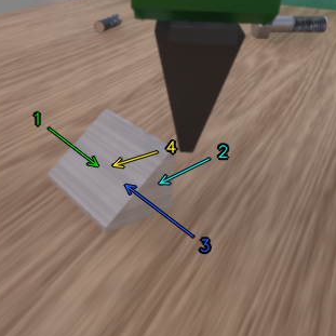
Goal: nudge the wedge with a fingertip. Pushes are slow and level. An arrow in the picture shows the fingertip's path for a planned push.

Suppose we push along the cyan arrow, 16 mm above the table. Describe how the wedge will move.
It slides, and turns clockwise by about 20° (seen from above).
